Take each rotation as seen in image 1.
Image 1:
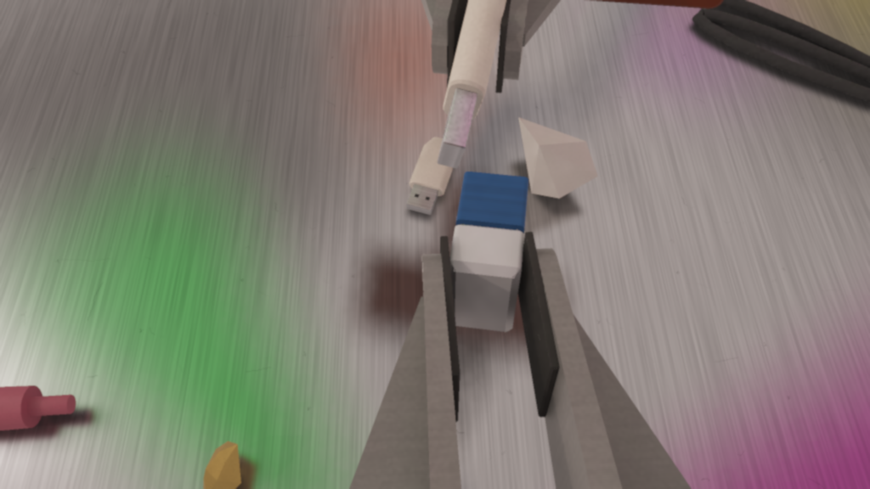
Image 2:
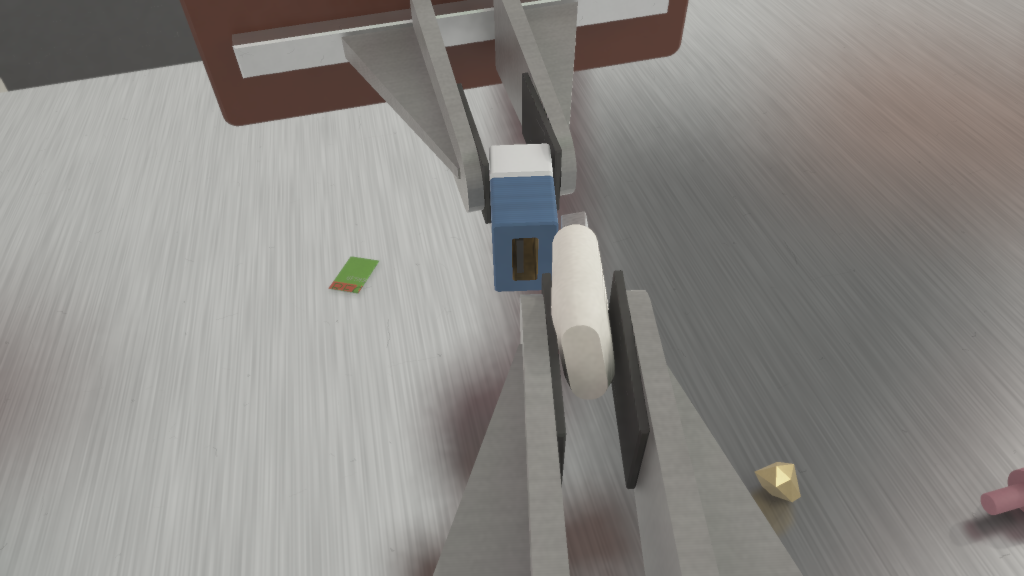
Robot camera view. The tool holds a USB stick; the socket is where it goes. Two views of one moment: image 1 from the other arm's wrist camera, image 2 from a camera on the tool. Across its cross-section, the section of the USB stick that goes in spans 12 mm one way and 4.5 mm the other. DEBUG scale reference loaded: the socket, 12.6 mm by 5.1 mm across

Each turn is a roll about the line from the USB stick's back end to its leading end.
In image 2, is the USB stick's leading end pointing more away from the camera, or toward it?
Away

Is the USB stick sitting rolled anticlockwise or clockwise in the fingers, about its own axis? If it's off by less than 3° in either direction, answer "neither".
Clockwise

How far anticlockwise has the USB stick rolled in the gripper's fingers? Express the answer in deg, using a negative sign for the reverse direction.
-10
